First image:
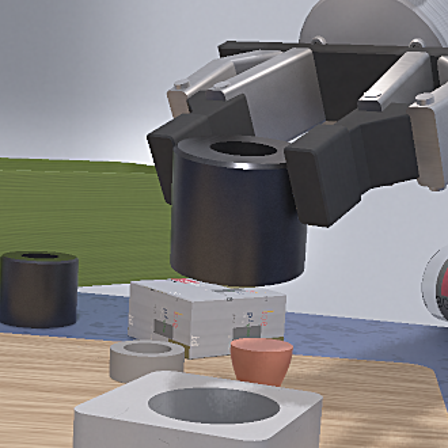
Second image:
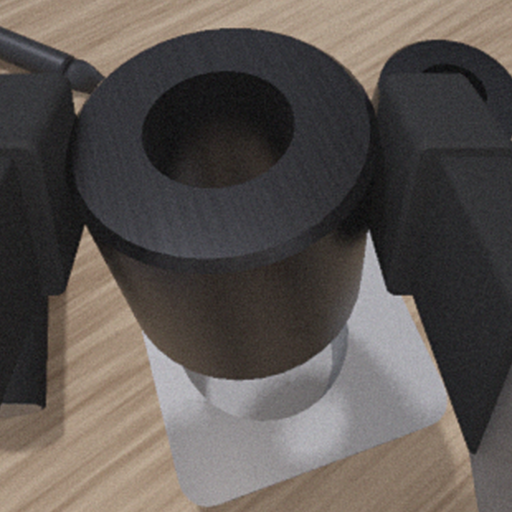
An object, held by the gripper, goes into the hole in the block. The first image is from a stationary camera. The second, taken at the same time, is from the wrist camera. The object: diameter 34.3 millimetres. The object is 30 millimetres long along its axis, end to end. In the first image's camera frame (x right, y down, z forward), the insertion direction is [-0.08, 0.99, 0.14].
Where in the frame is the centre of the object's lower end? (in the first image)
(237, 264)

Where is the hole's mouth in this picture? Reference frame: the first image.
(214, 404)

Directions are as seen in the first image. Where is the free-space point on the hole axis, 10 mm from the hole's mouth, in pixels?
(216, 367)

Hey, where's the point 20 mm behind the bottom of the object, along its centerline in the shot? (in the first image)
(241, 188)

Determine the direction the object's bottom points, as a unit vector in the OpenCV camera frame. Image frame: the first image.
[-0.09, 0.94, 0.32]

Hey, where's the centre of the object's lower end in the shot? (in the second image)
(242, 259)

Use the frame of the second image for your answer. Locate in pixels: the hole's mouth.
(261, 325)

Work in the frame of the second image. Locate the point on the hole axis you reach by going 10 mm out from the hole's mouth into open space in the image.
(264, 312)

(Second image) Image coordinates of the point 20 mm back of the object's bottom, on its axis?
(227, 179)

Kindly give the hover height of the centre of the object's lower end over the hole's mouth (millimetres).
38

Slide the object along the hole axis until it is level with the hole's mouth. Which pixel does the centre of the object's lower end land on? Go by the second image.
(237, 326)

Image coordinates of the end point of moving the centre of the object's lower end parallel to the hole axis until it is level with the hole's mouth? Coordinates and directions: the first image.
(228, 408)

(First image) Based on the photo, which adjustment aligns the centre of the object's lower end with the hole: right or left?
left

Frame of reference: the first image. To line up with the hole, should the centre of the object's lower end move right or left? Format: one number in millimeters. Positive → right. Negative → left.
-4

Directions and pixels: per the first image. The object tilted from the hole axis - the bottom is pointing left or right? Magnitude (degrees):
1° right

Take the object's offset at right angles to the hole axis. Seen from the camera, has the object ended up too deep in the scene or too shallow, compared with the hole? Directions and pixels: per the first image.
Too shallow

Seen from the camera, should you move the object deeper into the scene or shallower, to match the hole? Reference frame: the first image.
Deeper

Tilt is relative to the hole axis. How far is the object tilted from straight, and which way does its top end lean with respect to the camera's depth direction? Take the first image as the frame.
10 degrees, top end toward the camera

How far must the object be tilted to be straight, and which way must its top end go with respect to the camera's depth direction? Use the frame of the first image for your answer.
10 degrees, top end away from the camera

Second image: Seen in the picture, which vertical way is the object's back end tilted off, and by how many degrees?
Up, 8°

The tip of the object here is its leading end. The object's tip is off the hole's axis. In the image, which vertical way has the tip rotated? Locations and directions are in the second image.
Down
